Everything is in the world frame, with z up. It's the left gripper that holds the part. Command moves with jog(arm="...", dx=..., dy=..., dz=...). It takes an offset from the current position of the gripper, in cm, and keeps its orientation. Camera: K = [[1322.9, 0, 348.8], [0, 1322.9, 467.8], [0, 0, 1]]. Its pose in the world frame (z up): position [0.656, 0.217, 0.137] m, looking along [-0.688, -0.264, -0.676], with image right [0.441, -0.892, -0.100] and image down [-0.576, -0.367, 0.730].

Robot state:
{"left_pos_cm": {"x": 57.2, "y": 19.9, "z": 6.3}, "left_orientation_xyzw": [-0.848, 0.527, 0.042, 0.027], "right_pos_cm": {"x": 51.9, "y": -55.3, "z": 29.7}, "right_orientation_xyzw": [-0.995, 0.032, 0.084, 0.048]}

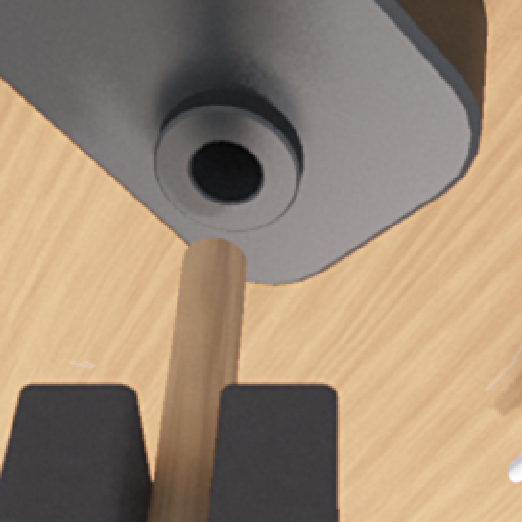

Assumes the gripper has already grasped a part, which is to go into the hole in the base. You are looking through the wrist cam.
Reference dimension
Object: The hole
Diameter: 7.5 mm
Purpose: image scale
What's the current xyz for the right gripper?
{"x": 51.9, "y": -55.3, "z": 29.7}

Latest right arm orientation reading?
[-0.995, 0.032, 0.084, 0.048]

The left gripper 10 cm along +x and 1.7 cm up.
jog(arm="left", dx=10.0, dy=0.0, dz=1.7)
